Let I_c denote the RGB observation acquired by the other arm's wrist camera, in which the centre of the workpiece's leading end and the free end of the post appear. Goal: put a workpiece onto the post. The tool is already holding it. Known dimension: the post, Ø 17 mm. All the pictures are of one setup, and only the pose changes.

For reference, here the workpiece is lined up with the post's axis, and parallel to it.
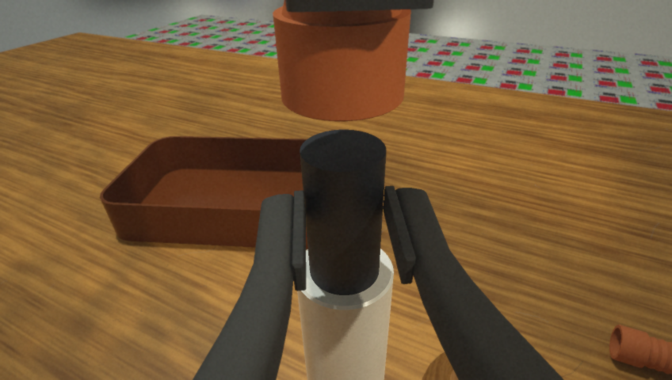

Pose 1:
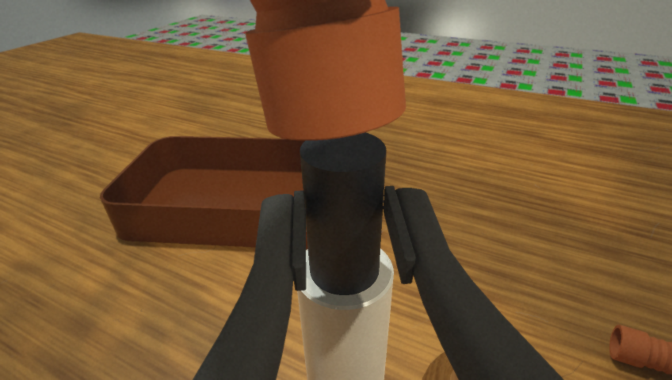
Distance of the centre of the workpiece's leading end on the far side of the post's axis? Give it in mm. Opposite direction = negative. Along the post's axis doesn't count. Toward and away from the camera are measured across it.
-10
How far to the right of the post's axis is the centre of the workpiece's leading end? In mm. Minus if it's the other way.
-1
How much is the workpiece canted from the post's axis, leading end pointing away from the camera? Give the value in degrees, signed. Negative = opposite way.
-8
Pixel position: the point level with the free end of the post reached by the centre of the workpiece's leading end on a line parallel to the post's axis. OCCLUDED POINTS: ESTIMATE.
[337, 177]
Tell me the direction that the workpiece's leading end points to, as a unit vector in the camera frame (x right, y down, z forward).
[0.15, 0.89, 0.44]

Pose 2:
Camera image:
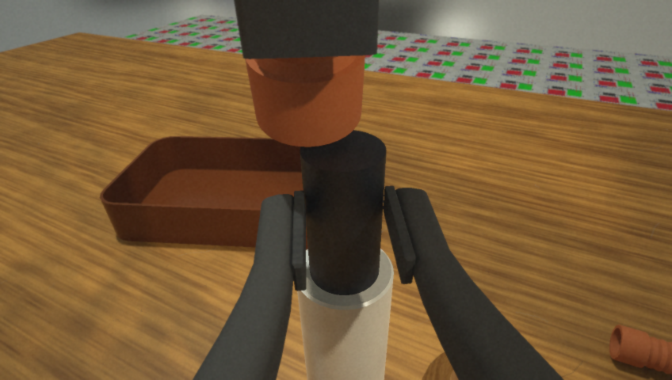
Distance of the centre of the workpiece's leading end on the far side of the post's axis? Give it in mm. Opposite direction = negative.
+9
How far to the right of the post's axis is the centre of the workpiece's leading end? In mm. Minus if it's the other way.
-7
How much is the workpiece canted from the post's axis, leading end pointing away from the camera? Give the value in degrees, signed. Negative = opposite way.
+14
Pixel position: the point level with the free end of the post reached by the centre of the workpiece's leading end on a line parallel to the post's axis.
[310, 129]
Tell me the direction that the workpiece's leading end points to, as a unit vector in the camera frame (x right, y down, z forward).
[0.00, 0.66, 0.75]

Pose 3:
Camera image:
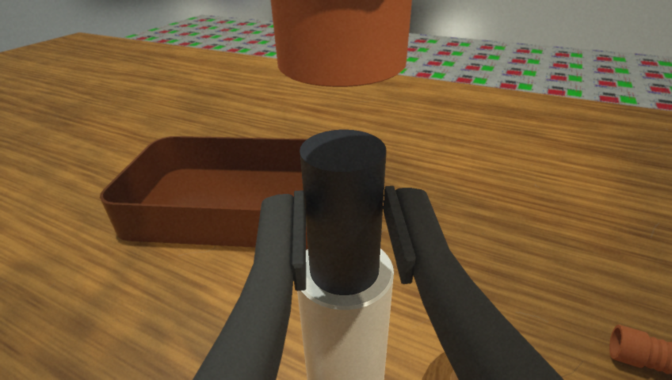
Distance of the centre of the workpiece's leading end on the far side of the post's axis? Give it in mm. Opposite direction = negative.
0
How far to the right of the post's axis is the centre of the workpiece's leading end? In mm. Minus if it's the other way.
0
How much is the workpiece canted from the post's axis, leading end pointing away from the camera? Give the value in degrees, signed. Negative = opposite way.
+2
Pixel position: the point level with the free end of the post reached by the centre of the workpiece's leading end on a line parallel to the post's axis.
[342, 148]
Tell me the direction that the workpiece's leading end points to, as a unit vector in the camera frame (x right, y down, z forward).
[0.02, 0.80, 0.60]

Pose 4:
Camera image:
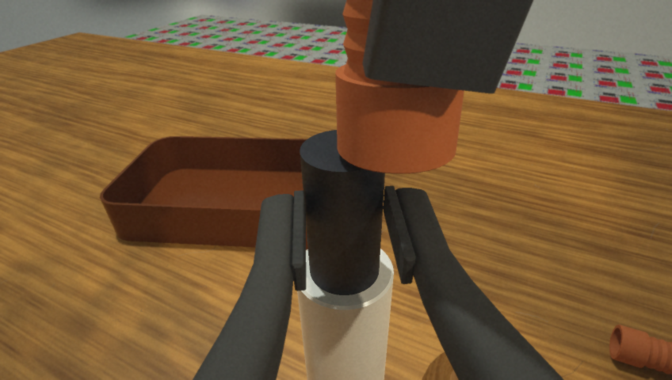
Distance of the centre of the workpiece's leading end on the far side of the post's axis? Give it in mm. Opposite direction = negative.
-2
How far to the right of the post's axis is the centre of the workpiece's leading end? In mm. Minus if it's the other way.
+10
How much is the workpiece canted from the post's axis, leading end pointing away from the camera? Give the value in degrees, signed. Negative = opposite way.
-5
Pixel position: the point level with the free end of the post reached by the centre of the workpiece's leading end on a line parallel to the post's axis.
[394, 154]
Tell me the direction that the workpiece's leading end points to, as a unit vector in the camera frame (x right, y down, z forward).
[0.03, 0.87, 0.49]

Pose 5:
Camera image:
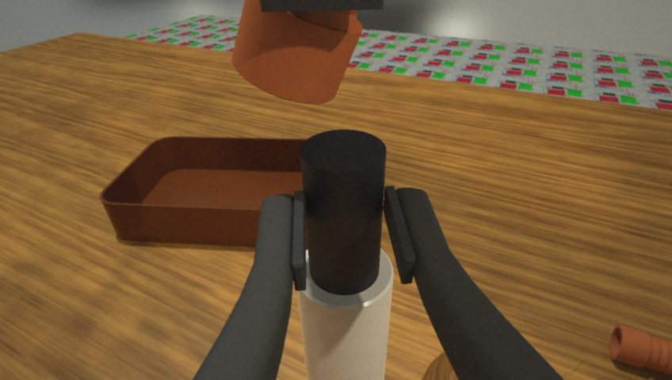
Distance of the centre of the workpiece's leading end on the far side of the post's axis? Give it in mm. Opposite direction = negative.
+12
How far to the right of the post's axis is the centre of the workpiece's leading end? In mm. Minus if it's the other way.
-11
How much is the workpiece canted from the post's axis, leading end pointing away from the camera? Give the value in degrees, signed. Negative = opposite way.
+4
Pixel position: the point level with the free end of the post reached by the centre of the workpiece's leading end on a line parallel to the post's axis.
[290, 125]
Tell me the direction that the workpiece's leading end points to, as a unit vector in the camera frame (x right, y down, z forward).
[-0.36, 0.74, 0.56]

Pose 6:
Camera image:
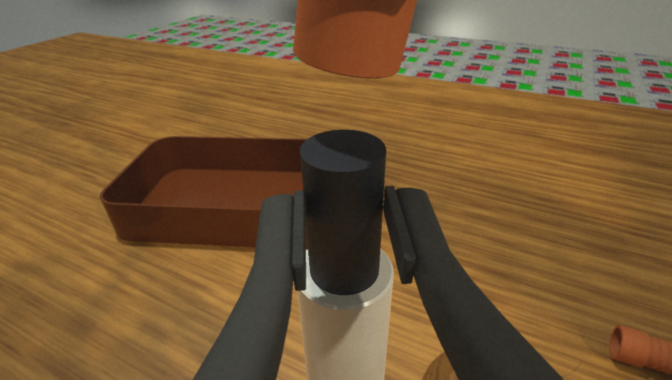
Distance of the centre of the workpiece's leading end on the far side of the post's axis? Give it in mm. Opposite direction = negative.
+13
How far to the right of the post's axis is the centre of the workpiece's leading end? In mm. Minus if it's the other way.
+1
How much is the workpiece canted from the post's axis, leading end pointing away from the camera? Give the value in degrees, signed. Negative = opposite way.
-1
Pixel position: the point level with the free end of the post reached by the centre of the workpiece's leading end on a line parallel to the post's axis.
[346, 120]
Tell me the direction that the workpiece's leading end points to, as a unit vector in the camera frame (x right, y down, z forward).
[-0.16, 0.82, 0.55]

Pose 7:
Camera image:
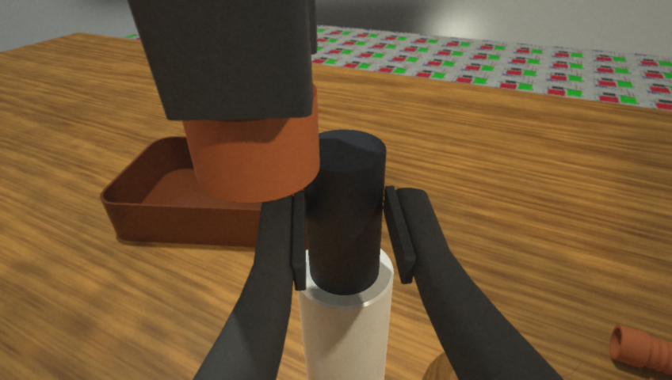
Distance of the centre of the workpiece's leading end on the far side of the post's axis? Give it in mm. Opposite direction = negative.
-5
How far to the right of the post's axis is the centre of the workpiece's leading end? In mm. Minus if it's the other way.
-16
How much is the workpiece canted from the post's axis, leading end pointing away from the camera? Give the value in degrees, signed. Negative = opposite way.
0
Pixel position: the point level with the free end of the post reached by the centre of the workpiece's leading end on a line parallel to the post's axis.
[259, 169]
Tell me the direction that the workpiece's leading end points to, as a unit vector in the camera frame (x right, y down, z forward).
[0.01, 0.82, 0.57]
